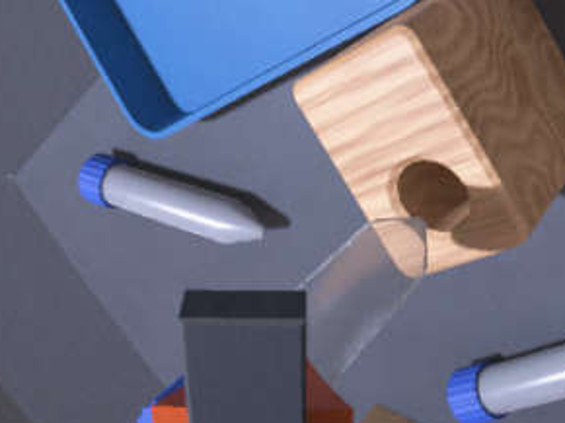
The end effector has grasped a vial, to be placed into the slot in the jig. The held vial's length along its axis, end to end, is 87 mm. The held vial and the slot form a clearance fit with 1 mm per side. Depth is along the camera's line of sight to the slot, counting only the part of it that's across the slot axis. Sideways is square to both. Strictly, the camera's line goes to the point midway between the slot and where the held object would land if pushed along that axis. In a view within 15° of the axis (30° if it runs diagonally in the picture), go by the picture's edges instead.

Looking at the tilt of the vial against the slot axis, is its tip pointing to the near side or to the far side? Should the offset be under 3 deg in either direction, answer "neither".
far side

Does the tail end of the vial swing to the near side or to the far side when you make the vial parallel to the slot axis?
far side

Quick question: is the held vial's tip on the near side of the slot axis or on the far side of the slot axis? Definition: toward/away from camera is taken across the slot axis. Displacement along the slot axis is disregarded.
far side

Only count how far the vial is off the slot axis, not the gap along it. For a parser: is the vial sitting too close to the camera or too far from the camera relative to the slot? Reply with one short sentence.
It is too far from the camera.
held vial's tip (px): (417, 225)
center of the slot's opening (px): (429, 200)
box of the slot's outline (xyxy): [393, 163, 466, 235]
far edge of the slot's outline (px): (409, 222)
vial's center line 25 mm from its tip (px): (370, 275)
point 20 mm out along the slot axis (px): (387, 244)
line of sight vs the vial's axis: 33.6 deg
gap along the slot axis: 6.2 mm
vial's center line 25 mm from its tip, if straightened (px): (362, 285)
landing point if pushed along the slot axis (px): (430, 211)
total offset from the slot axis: 3.1 mm
